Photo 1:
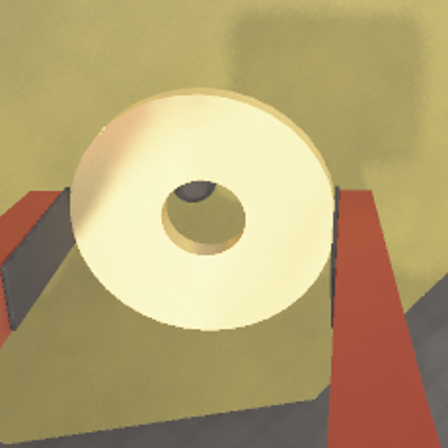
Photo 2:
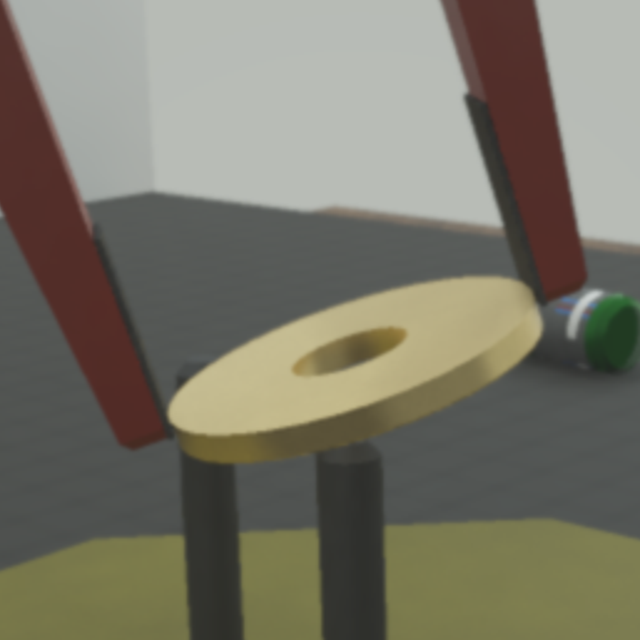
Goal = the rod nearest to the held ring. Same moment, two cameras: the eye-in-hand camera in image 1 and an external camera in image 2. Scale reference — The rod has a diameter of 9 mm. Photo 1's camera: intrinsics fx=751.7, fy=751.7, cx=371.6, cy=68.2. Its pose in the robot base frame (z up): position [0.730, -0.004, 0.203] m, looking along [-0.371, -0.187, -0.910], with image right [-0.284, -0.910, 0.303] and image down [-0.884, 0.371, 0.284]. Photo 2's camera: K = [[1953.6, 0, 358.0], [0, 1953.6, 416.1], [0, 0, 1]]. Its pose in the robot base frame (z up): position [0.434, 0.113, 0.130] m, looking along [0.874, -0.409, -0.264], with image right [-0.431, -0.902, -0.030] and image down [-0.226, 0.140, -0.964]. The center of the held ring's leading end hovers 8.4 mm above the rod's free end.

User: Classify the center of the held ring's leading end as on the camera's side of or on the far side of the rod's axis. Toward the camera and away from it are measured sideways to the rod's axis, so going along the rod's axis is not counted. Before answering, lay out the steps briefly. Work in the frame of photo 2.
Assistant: Photo 2: leading end at (359, 379), rod at (348, 440)
Photo 1: leading end at (207, 208), rod at (195, 186)
Let g be the gap along the axis, d the offset away from photo 2's camera, and s the offset to the right in photo 2
s ≈ 1.7 mm
In photo 2 it looks 7.9 mm out along the axis: 0.96 g + 0.28 d = 7.9
In photo 1 it looks 4.6 mm out along the axis: 0.43 g - 0.87 d + 0.22 s = 4.6
Solving: g = 8.4 mm, d = -0.7 mm
So: camera's side
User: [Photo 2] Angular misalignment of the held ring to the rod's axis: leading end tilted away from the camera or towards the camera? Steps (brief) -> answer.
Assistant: If it were straight, the held ring would be seen about 76° from end-on
It's seen about 74° from end-on
Its rear end leans 76 - 74 = 2° towards the camera, so its leading end points away from the camera
So: away
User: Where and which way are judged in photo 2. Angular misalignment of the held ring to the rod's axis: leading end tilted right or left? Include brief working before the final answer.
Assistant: Leading end at (359, 379)
10 mm back along its center line: (335, 310)
If it were straight, that would be at (356, 305)
The difference has a component of 21.6 px left
At about 7.68 px/mm, that's 21.6 / 7.68 = 2.8 mm
Its rear end leans asin(2.8 / 10) = 16° that way, so its leading end points right
So: right
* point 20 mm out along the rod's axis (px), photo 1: (205, 234)
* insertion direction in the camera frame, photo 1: [-0.30, -0.28, 0.91]
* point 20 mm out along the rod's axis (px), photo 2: (343, 292)
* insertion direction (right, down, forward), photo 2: [0.03, 0.96, 0.26]
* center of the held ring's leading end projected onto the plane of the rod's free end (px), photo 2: (361, 441)
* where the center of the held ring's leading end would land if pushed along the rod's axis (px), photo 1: (203, 189)
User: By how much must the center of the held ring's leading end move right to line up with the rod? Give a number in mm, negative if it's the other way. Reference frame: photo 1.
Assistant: -1.5
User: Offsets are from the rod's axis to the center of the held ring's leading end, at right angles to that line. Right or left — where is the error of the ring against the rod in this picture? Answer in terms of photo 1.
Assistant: Right
